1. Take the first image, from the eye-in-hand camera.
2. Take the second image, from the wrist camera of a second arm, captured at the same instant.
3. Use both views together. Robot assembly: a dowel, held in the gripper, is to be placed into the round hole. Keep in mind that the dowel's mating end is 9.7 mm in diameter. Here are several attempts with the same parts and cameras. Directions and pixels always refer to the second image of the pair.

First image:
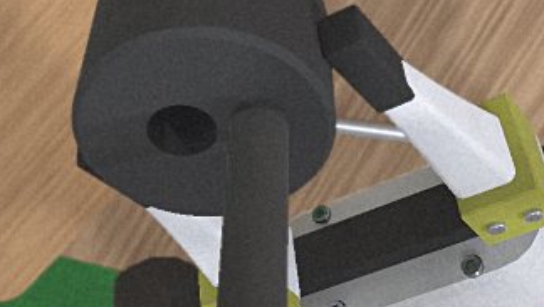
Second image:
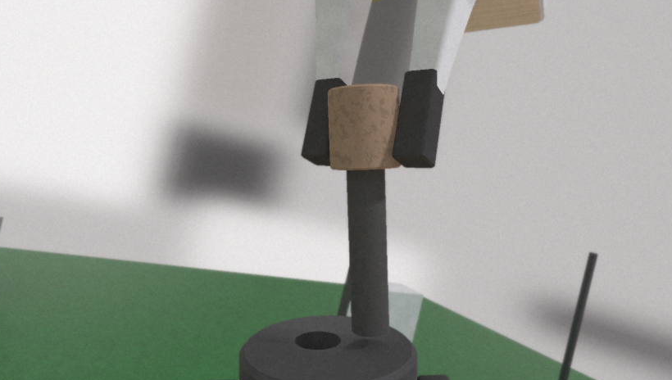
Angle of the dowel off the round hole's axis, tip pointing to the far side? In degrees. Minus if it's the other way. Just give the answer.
1
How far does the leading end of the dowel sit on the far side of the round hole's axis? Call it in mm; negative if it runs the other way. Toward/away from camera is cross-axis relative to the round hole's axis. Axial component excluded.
-2.3

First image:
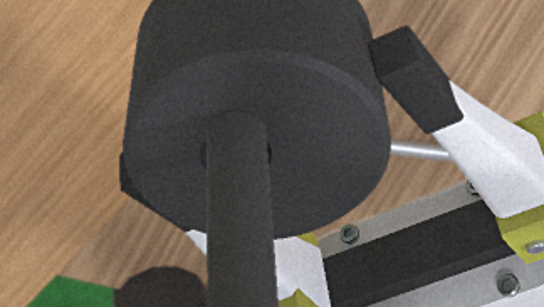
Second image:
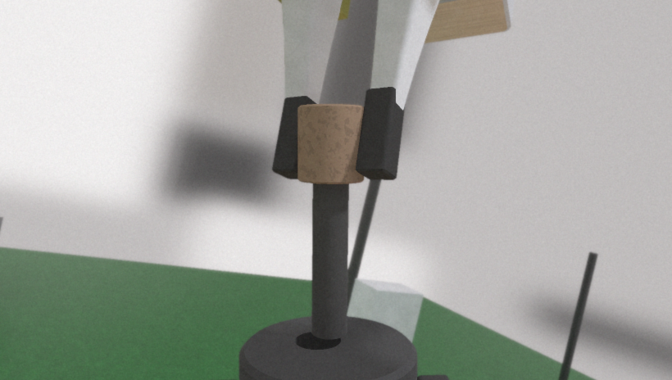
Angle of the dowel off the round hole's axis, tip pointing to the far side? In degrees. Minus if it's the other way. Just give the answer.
2
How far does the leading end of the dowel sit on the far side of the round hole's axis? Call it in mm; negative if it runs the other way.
4.8

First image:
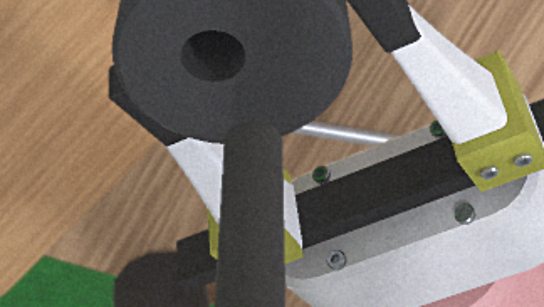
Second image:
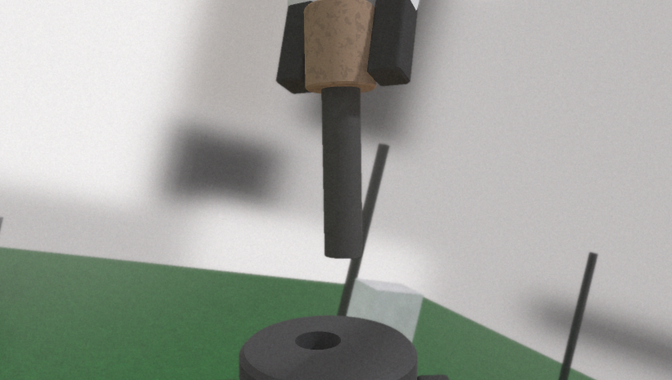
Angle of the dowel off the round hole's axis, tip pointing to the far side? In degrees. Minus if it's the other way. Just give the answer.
0
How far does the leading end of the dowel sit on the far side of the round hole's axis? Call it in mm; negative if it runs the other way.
-3.3

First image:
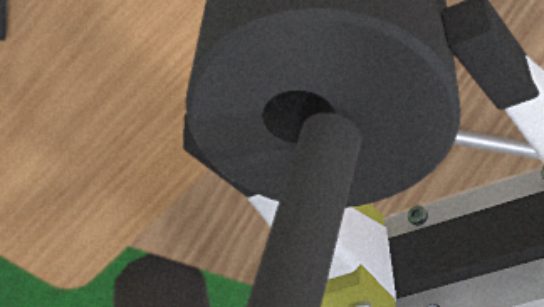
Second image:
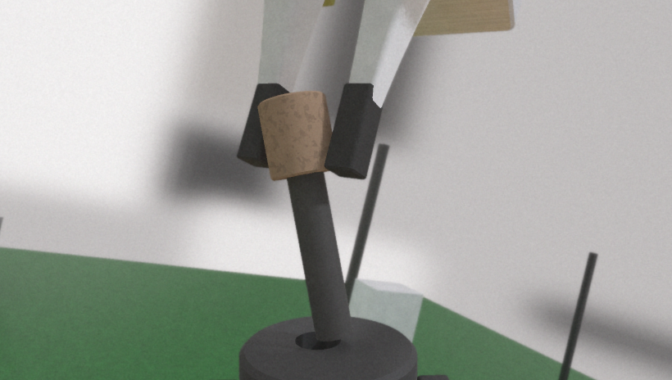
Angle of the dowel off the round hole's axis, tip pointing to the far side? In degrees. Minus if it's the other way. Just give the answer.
-4
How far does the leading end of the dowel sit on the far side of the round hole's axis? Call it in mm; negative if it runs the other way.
-3.3

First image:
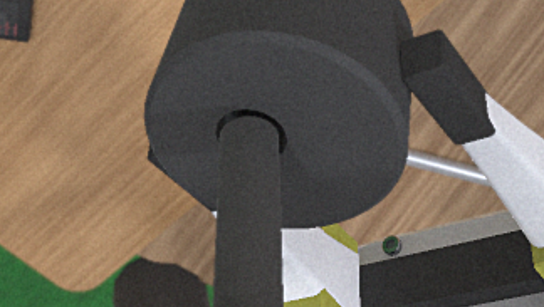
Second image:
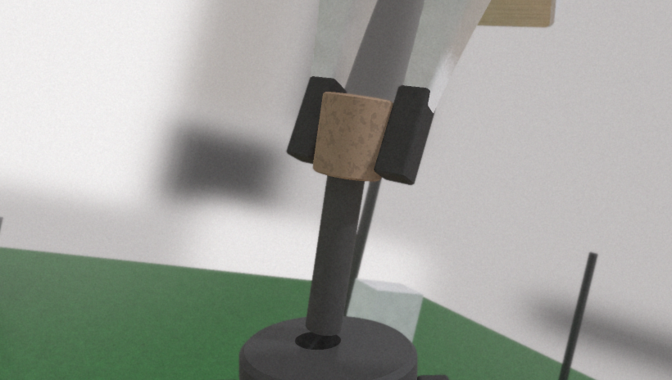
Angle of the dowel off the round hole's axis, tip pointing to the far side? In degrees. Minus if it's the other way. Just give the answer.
6
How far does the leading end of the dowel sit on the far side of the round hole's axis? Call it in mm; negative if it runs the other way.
1.9

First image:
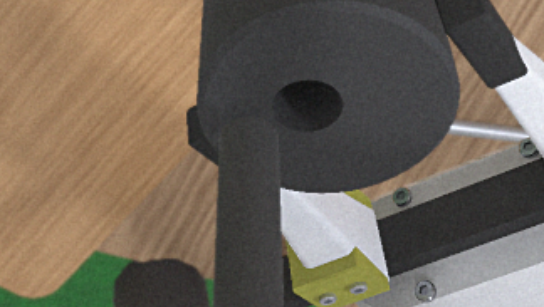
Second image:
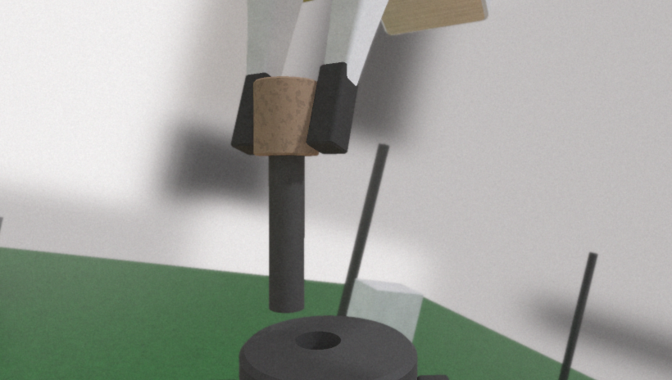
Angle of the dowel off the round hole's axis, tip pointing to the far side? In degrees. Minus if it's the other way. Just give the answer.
-1
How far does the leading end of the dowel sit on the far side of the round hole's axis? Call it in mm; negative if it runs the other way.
5.5
